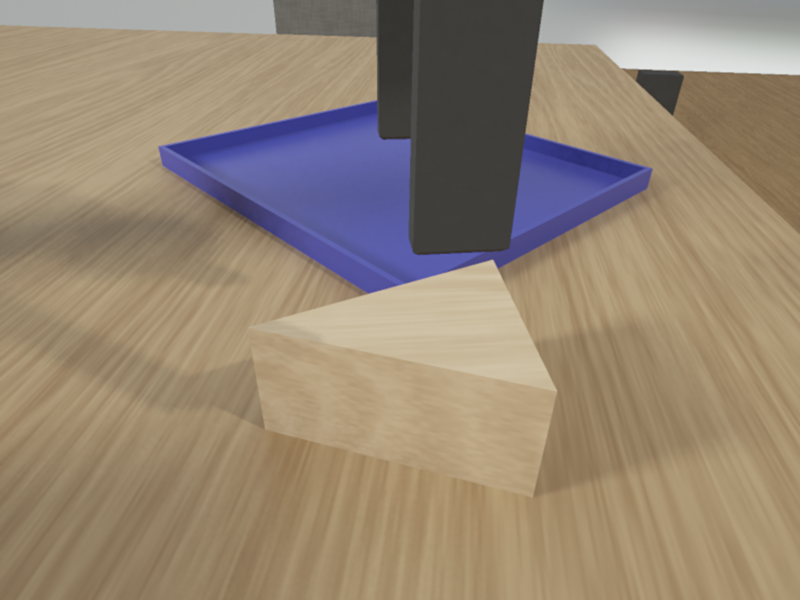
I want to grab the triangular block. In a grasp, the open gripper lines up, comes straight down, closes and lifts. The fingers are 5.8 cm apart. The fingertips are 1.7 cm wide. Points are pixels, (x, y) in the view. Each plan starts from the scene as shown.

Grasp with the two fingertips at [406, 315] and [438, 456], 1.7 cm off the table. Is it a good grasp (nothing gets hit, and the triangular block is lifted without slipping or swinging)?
Yes

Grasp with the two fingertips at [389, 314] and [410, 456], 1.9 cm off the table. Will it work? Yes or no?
Yes

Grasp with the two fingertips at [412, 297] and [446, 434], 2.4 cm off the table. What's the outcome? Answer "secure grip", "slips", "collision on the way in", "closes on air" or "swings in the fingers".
secure grip
